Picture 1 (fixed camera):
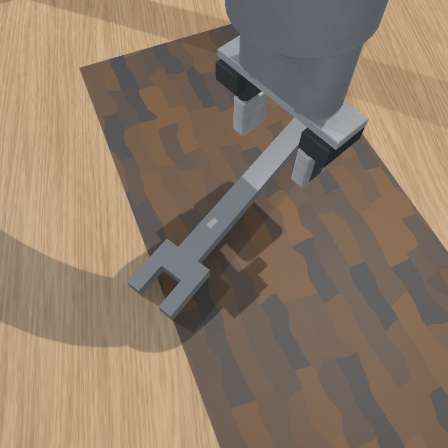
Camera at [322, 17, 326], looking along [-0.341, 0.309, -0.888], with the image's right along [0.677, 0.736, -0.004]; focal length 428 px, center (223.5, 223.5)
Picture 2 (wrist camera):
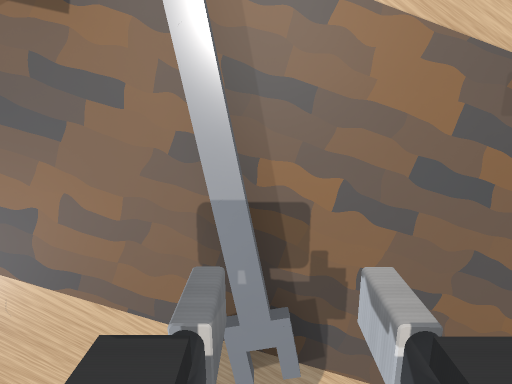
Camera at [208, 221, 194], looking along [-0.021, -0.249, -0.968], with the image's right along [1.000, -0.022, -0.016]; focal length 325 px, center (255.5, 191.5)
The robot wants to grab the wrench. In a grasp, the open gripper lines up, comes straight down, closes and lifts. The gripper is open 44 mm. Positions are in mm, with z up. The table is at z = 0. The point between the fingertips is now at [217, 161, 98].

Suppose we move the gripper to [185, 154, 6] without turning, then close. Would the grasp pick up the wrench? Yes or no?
Yes
